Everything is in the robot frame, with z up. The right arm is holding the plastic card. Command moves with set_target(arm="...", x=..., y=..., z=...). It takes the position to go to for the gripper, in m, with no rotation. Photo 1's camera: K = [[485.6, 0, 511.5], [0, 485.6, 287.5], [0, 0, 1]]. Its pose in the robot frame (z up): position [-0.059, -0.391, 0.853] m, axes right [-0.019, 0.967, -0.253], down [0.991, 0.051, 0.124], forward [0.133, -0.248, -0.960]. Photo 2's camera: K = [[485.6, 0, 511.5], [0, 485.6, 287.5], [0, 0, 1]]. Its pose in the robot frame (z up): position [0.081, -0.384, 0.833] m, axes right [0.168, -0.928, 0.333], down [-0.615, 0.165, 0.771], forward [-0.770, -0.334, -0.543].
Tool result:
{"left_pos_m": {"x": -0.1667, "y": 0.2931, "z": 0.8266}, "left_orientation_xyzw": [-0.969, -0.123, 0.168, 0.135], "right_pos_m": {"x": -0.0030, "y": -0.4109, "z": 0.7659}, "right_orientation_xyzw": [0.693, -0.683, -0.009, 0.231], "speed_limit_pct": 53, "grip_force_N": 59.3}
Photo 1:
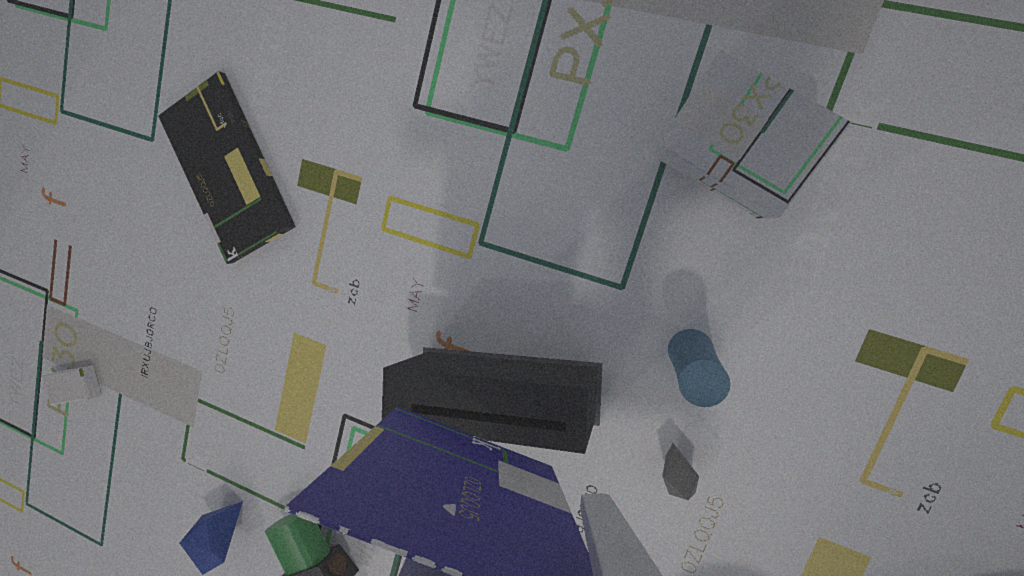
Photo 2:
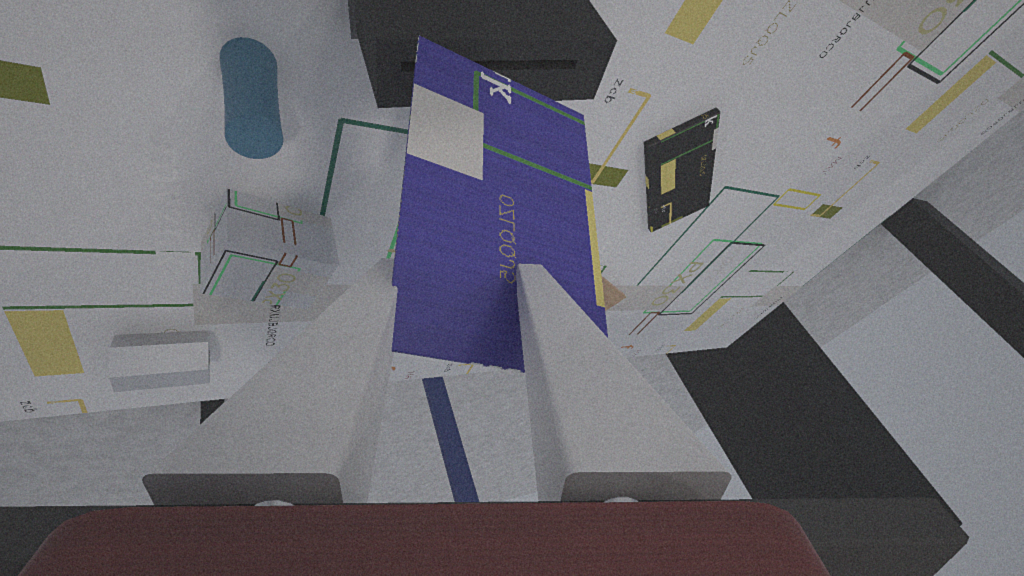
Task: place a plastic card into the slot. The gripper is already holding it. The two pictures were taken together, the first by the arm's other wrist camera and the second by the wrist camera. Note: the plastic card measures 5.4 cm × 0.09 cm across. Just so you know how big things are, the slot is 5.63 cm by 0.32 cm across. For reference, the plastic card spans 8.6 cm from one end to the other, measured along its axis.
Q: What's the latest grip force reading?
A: 59.3 N
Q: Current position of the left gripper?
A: {"x": -0.1667, "y": 0.2931, "z": 0.8266}
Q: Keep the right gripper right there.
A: set_target(arm="right", x=-0.0030, y=-0.4109, z=0.7659)
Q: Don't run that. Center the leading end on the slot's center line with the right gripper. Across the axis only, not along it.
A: set_target(arm="right", x=-0.0064, y=-0.4109, z=0.7656)
